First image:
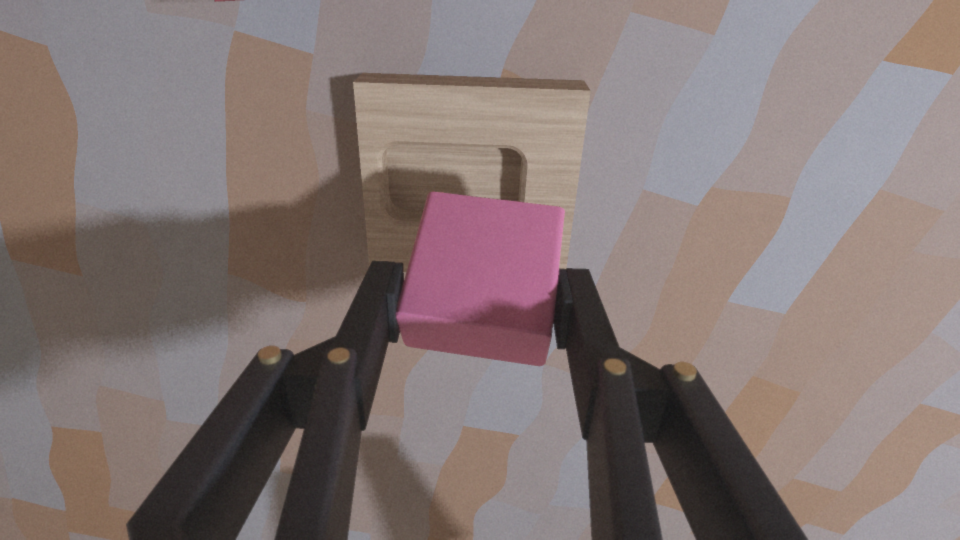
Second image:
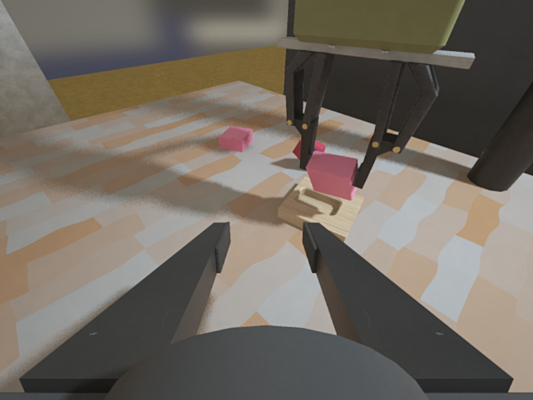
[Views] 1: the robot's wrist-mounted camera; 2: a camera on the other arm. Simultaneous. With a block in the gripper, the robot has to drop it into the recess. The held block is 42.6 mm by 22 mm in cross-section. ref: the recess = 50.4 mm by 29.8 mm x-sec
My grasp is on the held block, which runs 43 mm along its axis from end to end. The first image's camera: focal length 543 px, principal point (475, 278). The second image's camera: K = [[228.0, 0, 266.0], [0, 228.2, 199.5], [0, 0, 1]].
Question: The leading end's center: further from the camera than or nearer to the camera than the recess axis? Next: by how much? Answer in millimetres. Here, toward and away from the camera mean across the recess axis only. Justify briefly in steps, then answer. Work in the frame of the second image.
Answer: The second image: leading end at (335, 187), recess at (317, 200)
The first image: leading end at (495, 219), recess at (452, 187)
Let g be the gap along the axis, d the offset away from the second image's camera, and s the offset to the right in the second image
s ≈ 15.3 mm
In the second image it looks 17.5 mm out along the axis: 0.76 g + 0.65 d - 0.02 s = 17.5
In the first image it looks 7.8 mm out along the axis: 0.39 g - 0.86 d - 0.33 s = 7.8
Solving: g = 26.1 mm, d = -3.1 mm
Answer: 3.1 mm nearer
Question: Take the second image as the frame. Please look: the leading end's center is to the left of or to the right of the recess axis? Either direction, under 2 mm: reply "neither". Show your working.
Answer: Leading end at (335, 187), recess at (317, 200)
Gap along the axis ≈ 26.3 mm
Pushed straight in, it lands at (330, 204)
Its miss has a component of 13.5 px to the right
Scale that way ≈ 0.88 px/mm
Offset = 13.5 / 0.88 = 15.3 mm
Answer: Right
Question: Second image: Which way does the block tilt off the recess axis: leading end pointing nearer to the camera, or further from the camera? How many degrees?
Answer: 25 degrees further
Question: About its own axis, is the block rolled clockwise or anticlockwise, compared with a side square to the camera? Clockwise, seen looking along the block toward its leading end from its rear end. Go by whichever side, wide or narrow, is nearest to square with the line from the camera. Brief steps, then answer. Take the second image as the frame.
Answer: Across its leading end, its midline runs from (317, 182) to (354, 192)
Square to the camera, that would run from (315, 190) to (355, 183)
So it's rolled about 29° clockwise
Answer: Clockwise
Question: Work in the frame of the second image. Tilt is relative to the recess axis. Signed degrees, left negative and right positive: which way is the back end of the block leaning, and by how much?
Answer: -13°
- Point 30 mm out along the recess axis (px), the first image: (445, 224)
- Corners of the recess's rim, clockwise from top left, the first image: (380, 144), (524, 150), (518, 226), (385, 221)
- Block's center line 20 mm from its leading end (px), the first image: (485, 271)
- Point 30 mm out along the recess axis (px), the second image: (322, 179)
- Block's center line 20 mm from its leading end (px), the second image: (333, 177)
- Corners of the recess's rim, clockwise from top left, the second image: (303, 186), (342, 200), (333, 216), (292, 199)
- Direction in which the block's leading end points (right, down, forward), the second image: [0.34, 0.45, 0.82]
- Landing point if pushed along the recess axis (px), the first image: (494, 188)
